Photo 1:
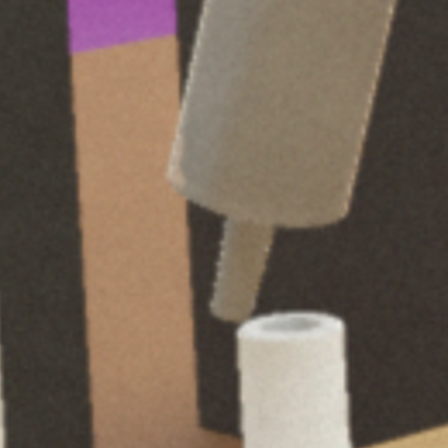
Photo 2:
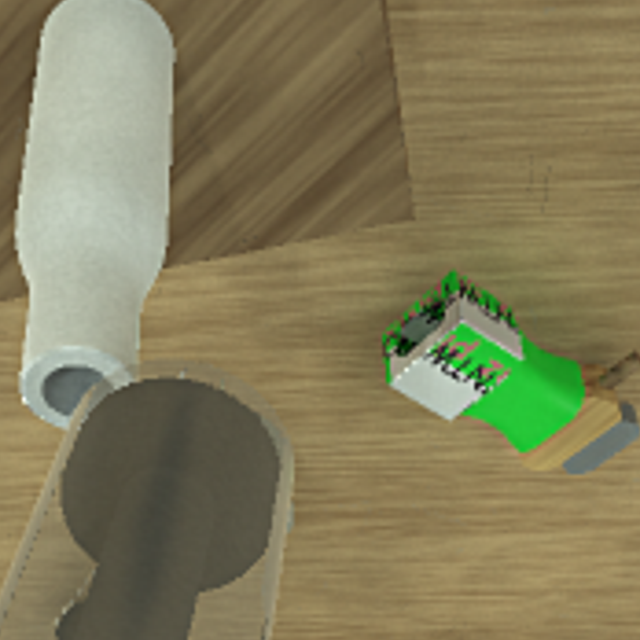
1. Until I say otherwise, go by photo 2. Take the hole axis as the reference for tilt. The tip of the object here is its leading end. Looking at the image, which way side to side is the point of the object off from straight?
Right

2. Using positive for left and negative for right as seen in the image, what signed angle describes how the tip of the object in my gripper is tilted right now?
-8°

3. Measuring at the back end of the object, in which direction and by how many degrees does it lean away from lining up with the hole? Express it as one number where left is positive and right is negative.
+8°

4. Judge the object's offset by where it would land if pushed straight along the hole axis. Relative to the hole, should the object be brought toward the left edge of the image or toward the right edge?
It should be brought toward the left edge.

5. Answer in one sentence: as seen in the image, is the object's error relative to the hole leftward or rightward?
Its error is rightward.

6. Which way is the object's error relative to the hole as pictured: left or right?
Right

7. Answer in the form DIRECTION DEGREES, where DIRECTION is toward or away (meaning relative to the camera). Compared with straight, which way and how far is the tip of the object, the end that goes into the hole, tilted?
away 15

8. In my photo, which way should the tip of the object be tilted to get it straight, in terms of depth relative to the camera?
Toward the camera

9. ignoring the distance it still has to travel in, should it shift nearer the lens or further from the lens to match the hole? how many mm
further from the lens, 7.6 mm

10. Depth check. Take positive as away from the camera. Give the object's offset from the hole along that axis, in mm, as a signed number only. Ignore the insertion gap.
-7.6
